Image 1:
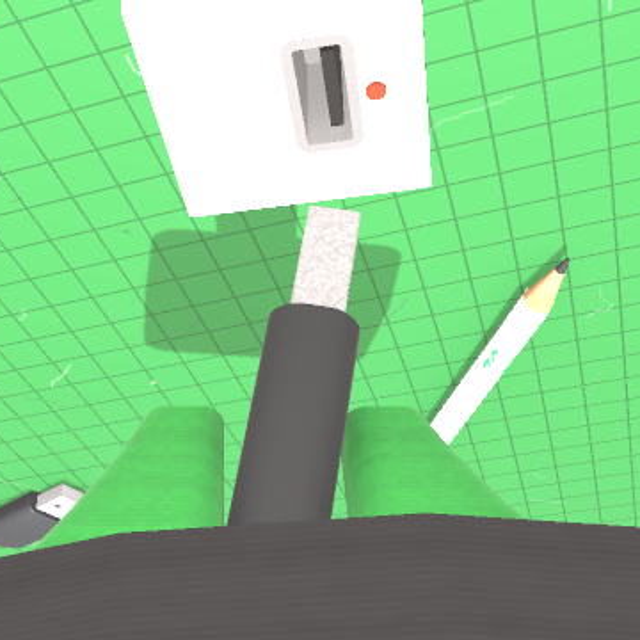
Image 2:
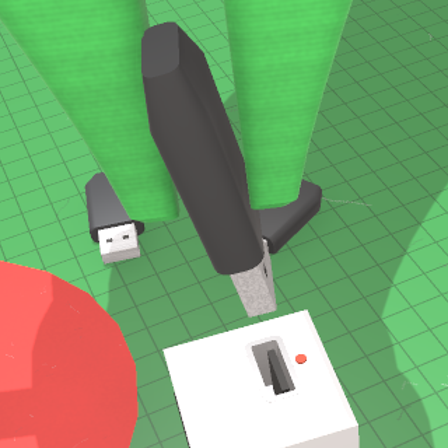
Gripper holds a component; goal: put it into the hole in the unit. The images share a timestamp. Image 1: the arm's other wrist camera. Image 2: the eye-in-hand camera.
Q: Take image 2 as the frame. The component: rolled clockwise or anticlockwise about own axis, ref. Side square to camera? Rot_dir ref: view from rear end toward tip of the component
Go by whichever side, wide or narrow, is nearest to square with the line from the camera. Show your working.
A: Across its tip, its midline runs from [246, 290] to [273, 283]
Square to the camera, that would run from [246, 292] to [273, 281]
So it's rolled about 12° clockwise
Final answer: Clockwise
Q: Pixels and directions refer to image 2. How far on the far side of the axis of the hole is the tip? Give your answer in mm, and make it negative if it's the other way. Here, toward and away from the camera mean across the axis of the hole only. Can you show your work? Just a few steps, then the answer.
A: Image 2: tip at [259, 286], hole at [272, 367]
Image 1: tip at [330, 250], hole at [323, 97]
Let g be the gap along the axis, d the offset away from image 2's camera, and s the offset to the right in image 2
s ≈ 0.0 mm
In image 2 it looks 12.8 mm out along the axis: 0.65 g + 0.76 d = 12.8
In image 1 it looks 13.2 mm out along the axis: 0.68 g - 0.74 d + 0.05 s = 13.2
Solving: g = 19.5 mm, d = 0.1 mm
Final answer: +0.1
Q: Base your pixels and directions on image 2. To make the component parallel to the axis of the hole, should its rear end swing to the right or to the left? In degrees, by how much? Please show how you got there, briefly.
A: Tip at [259, 286]
30 mm back along its center line: [195, 133]
If it were straight, that would be at [233, 121]
The difference has a component of 39.5 px to the left
At about 7.75 px/mm, that's 39.5 / 7.75 = 5.1 mm
Its rear end leans asin(5.1 / 30) = 10° that way, so its tip points to the right
Final answer: Right, 10°
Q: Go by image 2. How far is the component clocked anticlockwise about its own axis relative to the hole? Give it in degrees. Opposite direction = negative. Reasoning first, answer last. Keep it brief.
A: Across its tip, its midline runs from [246, 290] to [273, 283]
Matched to the hole, that would run from [246, 292] to [273, 281]
So it's rolled about 11° clockwise
Final answer: -11
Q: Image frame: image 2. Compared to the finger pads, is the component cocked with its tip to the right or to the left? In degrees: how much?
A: Right, 10°
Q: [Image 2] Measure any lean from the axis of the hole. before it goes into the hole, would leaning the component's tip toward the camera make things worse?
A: no
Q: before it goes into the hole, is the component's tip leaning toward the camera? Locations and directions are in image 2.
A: no
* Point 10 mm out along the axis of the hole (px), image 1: [326, 172]
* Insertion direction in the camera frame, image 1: [0.01, -0.87, 0.49]
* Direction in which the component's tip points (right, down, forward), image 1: [0.18, -0.88, 0.45]
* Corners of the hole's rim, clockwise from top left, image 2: [250, 346], [276, 339], [296, 389], [269, 397]
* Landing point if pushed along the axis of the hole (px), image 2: [272, 367]
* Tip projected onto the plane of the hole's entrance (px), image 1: [323, 96]
